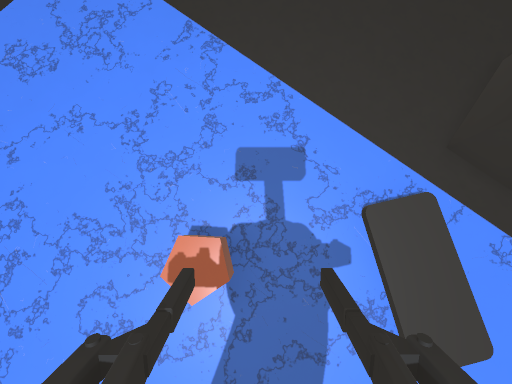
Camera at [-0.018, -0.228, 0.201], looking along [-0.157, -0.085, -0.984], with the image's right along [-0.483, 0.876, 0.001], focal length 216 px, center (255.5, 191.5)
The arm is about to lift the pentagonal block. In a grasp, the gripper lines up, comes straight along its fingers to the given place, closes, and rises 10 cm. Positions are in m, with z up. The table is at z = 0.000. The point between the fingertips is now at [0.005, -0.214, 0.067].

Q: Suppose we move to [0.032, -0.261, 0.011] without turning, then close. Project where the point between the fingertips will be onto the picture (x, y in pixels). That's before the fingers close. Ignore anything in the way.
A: [193, 265]

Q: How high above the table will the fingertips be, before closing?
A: 0.011 m

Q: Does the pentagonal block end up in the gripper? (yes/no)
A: yes

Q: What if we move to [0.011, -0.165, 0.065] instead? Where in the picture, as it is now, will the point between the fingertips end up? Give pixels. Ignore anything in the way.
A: [328, 331]

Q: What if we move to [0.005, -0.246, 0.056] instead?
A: [214, 248]

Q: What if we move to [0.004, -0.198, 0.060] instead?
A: [282, 287]

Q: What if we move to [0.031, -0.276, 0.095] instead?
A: [115, 276]

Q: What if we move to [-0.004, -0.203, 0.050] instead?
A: [278, 269]

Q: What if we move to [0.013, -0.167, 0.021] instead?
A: [305, 305]

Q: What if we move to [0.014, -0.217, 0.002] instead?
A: [249, 270]

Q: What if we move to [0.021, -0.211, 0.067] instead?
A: [248, 306]
